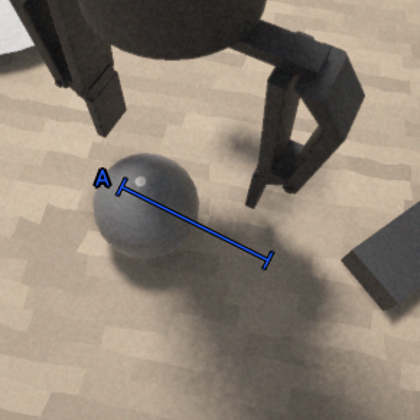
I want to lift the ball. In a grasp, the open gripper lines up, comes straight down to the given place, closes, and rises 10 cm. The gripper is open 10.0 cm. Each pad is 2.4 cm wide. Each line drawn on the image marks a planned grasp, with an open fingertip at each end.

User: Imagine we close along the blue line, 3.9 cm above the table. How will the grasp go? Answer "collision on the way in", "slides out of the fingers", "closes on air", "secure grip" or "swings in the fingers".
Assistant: collision on the way in
